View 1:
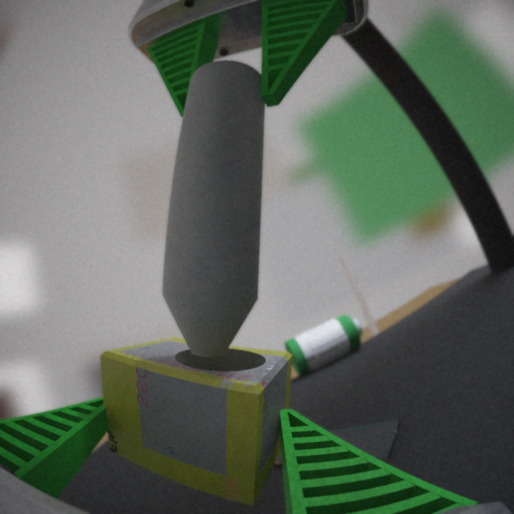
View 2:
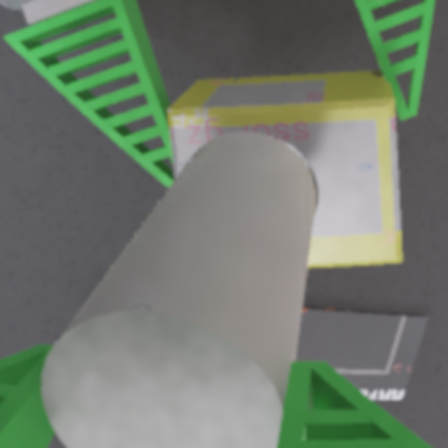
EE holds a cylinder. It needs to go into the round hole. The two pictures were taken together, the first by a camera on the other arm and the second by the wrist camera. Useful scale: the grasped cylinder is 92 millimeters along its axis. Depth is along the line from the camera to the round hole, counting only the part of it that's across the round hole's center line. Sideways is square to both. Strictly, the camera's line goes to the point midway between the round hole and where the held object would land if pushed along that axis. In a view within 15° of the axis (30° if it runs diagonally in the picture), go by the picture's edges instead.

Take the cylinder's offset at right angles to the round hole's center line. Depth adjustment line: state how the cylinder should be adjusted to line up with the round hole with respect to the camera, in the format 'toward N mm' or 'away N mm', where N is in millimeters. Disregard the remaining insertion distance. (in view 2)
away 6.1 mm

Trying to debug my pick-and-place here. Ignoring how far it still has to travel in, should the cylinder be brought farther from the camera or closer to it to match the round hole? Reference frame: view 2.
Farther
